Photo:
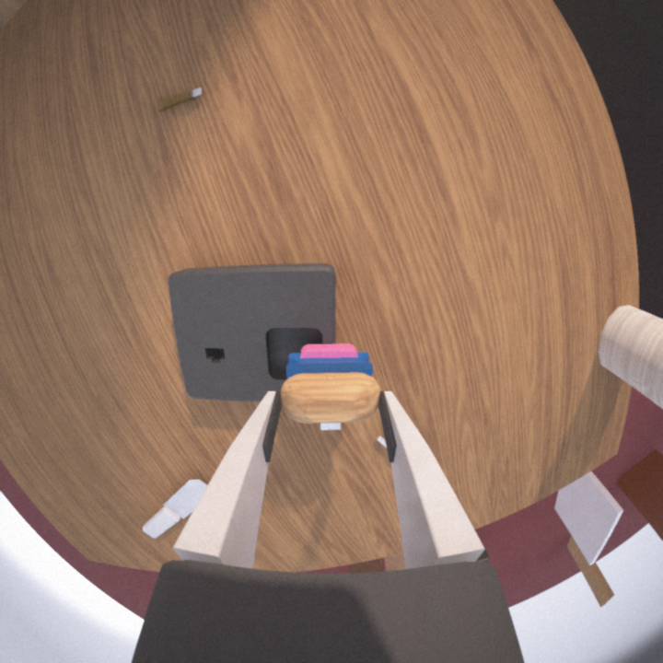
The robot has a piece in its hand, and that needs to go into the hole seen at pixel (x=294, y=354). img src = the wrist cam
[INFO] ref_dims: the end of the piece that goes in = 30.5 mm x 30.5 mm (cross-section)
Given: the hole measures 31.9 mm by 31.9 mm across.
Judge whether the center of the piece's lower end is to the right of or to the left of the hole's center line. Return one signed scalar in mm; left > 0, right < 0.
-20.1
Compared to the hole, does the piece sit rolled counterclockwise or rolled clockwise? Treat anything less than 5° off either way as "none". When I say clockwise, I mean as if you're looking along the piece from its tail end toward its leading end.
none
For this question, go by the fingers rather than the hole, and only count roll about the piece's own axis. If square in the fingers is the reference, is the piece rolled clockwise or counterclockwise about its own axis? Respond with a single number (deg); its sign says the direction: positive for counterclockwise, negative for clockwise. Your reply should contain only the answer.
0
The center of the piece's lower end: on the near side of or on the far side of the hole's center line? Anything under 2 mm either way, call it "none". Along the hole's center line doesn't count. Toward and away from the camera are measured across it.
far side
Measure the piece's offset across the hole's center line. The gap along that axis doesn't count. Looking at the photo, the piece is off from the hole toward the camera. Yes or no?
No
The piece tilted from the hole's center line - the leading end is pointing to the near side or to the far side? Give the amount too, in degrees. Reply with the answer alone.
0°
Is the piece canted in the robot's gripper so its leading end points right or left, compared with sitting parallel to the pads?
left
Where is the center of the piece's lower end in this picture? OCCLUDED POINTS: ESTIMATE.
(328, 368)
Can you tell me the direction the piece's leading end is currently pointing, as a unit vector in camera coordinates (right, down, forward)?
[-0.04, -0.32, 0.95]
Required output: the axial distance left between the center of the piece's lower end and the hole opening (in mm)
0.7
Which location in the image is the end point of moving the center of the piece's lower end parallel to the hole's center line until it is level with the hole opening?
(328, 367)
